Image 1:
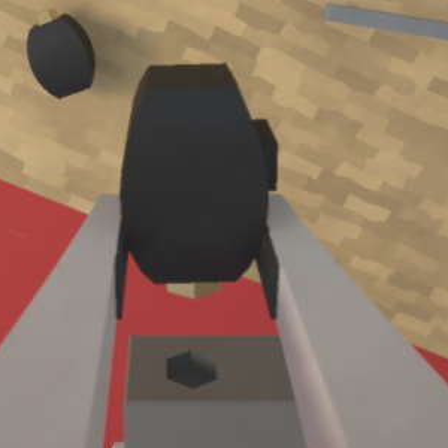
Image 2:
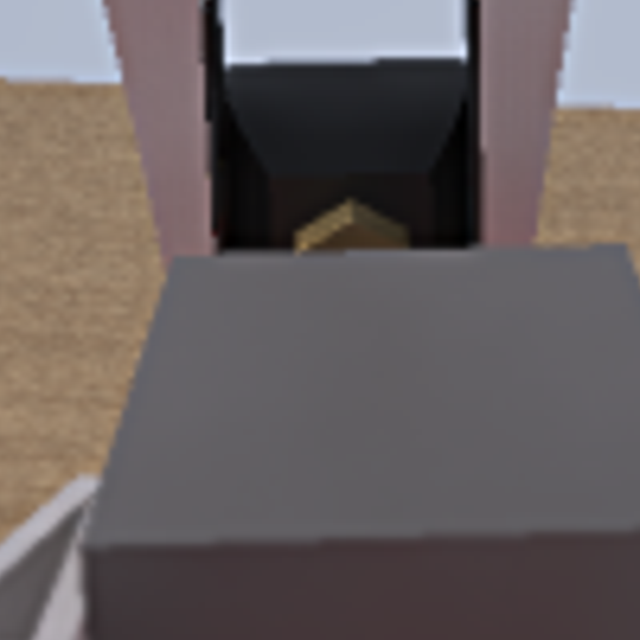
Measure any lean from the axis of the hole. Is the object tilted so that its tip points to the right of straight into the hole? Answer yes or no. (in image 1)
yes
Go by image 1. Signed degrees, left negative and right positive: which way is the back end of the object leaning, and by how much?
-2°
